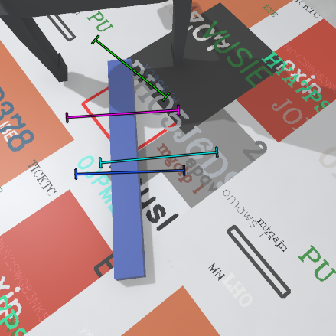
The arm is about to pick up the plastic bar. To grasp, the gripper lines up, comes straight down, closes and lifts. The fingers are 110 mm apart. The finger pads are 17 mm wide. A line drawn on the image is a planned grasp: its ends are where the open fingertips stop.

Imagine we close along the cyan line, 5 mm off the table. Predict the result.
It's held firmly, and lifts cleanly.
